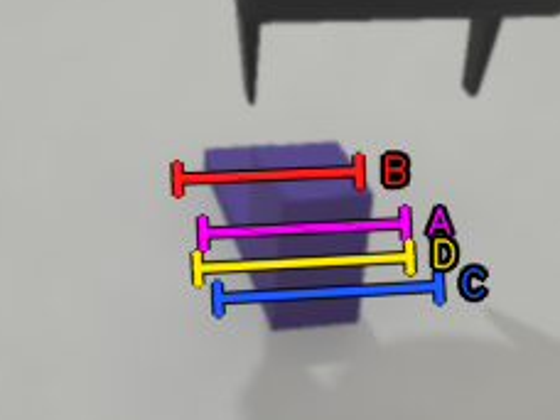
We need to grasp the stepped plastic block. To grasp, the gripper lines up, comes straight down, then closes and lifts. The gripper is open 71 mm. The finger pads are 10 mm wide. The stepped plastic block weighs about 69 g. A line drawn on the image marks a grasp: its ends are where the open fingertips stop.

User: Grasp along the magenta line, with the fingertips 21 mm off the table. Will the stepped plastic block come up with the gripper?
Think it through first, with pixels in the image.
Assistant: Open fingertips: (203, 233) and (405, 223)
Way in: clear.
The fingers overlap it by 28 mm from their tips.
Width at the pads: 30 mm
Once gripped, the pads press on it head-on.
Weight: about 69 g
Center of mass: (291, 224), 7 mm horizontally from the middle of where it's gripped
The pads can hold that.
Answer: Yes
